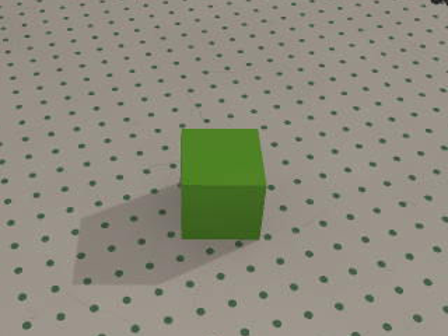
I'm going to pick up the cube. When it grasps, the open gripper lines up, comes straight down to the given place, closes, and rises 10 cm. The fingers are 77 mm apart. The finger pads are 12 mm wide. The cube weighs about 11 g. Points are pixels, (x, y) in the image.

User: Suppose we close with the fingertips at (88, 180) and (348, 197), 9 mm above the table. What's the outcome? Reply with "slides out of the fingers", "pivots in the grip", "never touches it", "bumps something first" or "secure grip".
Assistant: secure grip
